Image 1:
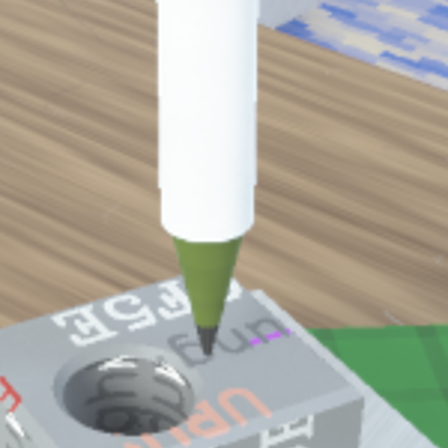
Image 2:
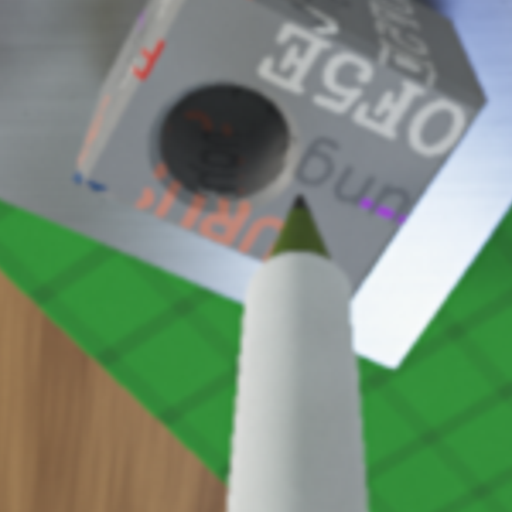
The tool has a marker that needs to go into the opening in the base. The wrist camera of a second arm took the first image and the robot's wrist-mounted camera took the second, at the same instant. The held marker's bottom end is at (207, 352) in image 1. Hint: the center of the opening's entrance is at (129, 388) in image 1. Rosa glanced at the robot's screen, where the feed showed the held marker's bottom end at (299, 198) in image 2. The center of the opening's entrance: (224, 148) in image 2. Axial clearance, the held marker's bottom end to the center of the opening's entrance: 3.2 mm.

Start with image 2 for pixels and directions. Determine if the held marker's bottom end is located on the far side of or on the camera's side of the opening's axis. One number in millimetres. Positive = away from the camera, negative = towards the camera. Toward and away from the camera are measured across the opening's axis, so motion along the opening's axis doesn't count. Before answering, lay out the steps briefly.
Image 2: leading end at (299, 198), opening at (224, 148)
Image 1: leading end at (207, 352), opening at (129, 388)
Let g be the gap along the axis, d the offset away from image 2's camera, and s the offset to the right in image 2
s ≈ 12.8 mm
In image 2 it looks 7.7 mm out along the axis: 0.5 g + 0.86 d - 0.06 s = 7.7
In image 1 it looks 6.7 mm out along the axis: 0.8 g - 0.31 d + 0.51 s = 6.7
Solving: g = 3.3 mm, d = 7.9 mm
Answer: +7.9
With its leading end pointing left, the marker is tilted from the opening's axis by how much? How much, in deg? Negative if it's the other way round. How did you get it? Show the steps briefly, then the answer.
Leading end at (299, 198)
50 mm back along its center line: (298, 405)
If it were straight, that would be at (314, 415)
The difference has a component of 15.7 px left
At about 7.93 px/mm, that's 15.7 / 7.93 = 2.0 mm
Its tail end leans asin(2.0 / 50) = 2° that way, so its leading end points right
Answer: -2
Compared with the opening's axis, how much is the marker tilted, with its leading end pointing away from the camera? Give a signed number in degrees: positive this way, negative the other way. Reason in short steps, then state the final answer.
If it were straight, the marker would be seen about 33° from end-on
It's seen about 31° from end-on
Its tail end leans 33 - 31 = 2° towards the camera, so its leading end points away from the camera
Answer: +2
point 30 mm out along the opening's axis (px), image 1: (133, 240)
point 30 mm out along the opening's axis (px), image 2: (218, 253)
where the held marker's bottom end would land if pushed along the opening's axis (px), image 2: (299, 187)
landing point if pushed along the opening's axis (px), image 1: (206, 367)
